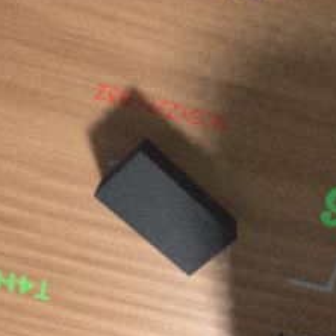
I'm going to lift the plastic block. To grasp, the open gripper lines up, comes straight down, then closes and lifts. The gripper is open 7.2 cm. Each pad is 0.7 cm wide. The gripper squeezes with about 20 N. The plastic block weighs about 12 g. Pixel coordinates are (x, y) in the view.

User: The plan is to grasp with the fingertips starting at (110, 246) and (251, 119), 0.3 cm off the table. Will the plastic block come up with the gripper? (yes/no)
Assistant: yes
